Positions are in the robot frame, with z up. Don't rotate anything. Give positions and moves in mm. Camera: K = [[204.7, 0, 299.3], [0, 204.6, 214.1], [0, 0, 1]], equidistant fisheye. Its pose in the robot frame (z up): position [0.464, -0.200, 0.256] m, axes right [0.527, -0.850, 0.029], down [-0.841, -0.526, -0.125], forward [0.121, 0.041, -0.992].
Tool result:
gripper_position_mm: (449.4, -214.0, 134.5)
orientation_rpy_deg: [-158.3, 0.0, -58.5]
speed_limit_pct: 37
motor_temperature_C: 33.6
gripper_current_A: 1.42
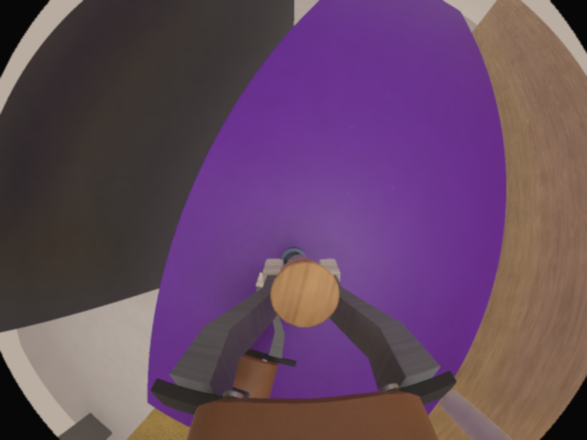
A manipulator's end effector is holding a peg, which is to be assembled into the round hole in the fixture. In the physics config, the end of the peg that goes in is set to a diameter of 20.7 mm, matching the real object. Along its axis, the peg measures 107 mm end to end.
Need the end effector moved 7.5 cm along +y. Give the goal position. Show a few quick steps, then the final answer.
Now at (449.4, -214.0, 134.5)
Move by (0.0, 75.0, 0.0)
x: 449.4 + 0.0 = 449.4
y: -214.0 + 75.0 = -139.0
z: 134.5 + 0.0 = 134.5
=> (449.4, -139.0, 134.5)
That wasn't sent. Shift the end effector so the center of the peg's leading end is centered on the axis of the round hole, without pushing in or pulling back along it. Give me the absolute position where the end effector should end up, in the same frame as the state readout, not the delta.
(447.4, -210.3, 134.5)
